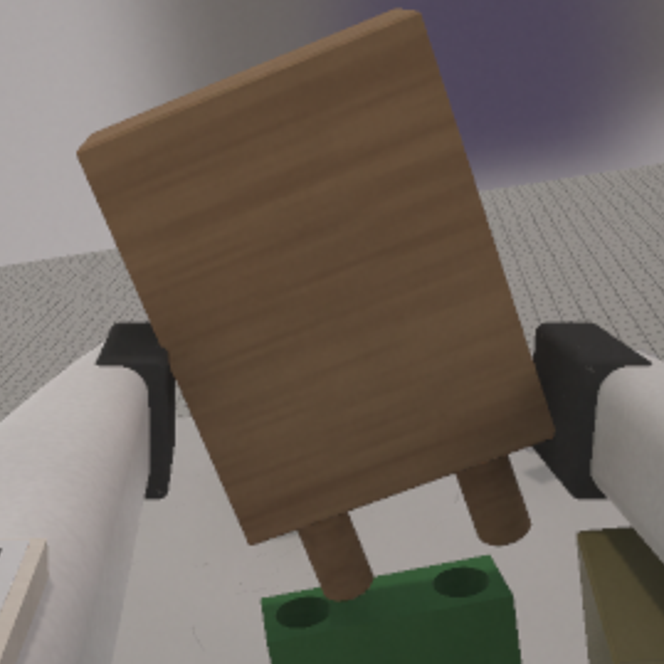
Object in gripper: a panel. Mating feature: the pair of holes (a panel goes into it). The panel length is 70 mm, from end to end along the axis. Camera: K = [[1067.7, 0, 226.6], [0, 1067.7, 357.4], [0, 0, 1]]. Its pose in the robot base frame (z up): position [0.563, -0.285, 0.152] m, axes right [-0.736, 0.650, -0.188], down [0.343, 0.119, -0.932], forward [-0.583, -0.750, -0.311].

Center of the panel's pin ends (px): [427, 560]
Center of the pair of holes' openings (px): [382, 596]
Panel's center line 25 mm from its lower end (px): [367, 405]
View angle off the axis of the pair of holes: 58.1 degrees
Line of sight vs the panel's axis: 58.4 degrees
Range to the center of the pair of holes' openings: 15.7 cm
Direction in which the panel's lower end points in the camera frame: [0.37, 0.88, 0.31]
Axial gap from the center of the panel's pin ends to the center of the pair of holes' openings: 6 mm
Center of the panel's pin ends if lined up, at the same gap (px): [376, 562]
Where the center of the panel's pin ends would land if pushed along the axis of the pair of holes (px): [432, 595]
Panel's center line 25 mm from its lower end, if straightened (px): [402, 394]
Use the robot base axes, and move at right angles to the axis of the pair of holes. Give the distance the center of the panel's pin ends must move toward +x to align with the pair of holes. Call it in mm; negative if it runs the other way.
4
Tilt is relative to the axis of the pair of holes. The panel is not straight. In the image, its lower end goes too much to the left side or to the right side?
right
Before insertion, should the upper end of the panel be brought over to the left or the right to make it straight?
right
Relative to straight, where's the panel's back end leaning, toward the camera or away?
It's leaning toward the camera.
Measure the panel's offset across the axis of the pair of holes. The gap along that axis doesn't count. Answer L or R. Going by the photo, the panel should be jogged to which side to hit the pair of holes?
L
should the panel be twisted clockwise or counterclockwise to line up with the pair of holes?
counterclockwise
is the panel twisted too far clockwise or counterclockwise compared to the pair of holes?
clockwise
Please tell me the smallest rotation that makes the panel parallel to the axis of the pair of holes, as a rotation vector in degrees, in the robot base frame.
[-7, -9, 0]
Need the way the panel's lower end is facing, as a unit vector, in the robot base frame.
[-0.15, 0.12, -0.98]
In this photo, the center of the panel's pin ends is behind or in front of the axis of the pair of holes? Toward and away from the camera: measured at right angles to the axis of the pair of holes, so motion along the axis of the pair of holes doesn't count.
In front
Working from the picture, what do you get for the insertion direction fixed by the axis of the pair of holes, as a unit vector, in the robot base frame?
[0.00, 0.00, -1.00]
